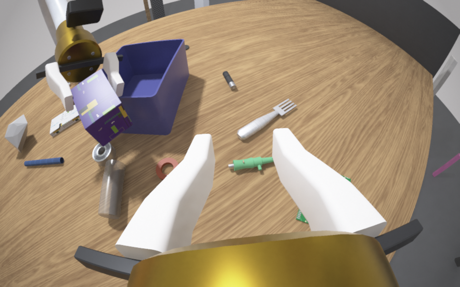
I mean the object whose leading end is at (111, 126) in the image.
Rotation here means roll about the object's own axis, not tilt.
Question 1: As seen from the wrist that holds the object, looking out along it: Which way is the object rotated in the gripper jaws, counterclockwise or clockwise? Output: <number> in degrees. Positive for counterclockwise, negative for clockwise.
-27
